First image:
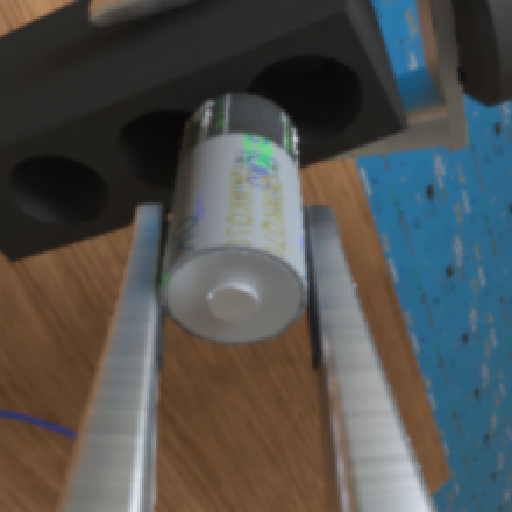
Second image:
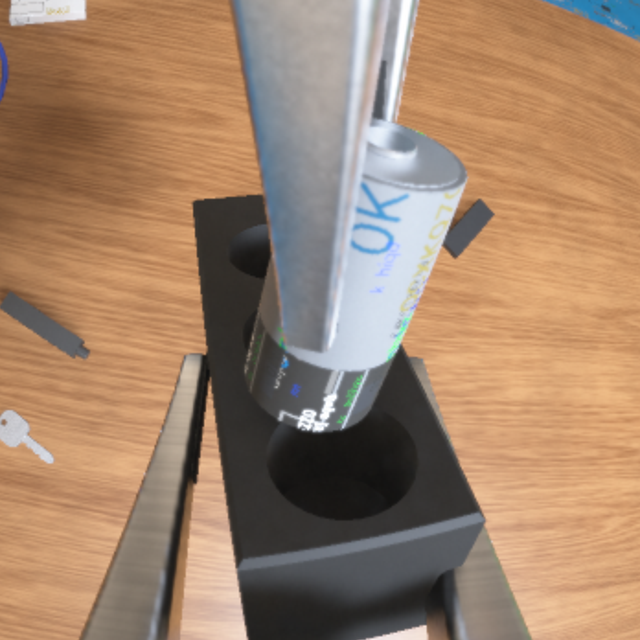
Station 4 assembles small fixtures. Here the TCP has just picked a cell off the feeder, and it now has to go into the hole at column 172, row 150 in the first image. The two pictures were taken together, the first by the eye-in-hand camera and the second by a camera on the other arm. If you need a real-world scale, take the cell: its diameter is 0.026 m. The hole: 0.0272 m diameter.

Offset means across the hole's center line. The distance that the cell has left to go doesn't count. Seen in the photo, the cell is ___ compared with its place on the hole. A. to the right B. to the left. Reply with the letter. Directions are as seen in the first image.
A
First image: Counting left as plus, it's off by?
-16 mm
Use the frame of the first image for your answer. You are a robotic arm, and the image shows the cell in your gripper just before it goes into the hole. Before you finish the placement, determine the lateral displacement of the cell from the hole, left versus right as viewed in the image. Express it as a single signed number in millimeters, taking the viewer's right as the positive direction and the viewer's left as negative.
+16 mm
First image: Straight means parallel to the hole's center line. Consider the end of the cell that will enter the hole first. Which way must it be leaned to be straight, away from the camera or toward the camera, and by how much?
Toward the camera, 11°
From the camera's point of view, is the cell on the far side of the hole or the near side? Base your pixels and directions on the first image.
The near side
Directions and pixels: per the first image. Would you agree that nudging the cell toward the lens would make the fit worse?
Yes
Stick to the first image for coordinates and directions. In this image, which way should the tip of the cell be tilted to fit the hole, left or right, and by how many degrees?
Left, 3 degrees
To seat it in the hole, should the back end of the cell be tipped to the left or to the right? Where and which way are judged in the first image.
right
